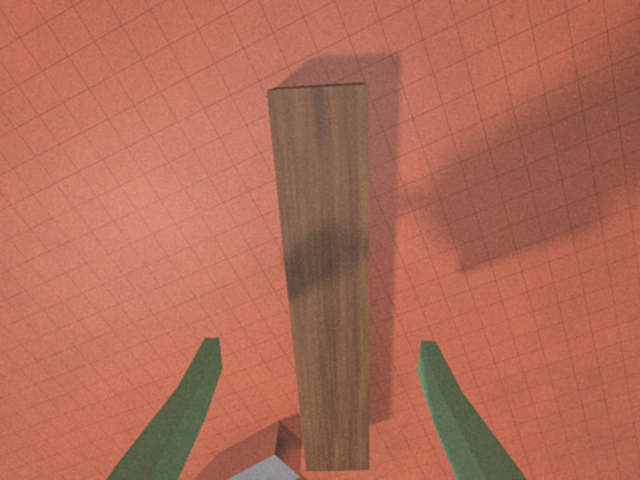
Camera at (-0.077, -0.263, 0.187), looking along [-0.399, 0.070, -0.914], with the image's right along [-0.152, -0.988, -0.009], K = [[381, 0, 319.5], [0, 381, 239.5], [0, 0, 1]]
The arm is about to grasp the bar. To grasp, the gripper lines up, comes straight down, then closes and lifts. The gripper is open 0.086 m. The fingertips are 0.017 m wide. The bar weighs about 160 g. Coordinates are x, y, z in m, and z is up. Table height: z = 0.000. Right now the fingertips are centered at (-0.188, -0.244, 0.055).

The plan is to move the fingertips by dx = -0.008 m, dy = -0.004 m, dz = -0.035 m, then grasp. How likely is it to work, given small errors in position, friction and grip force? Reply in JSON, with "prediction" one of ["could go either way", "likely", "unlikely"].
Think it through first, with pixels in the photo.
Open fingertips: (248, 319) and (411, 322)
Their height above the table: 0.020 m
Way in: clear.
The fingers overlap it by 0.011 m from their tips.
Width at the pads: 0.039 m
Once gripped, the pads press on it head-on.
Weight: about 160 g
Center of mass: (329, 306), 0.006 m horizontally from the middle of where it's gripped
The pads can hold that.
Answer: {"prediction": "likely"}

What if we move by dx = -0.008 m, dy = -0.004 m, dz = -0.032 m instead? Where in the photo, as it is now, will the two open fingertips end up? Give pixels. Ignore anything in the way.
(248, 322) and (414, 325)
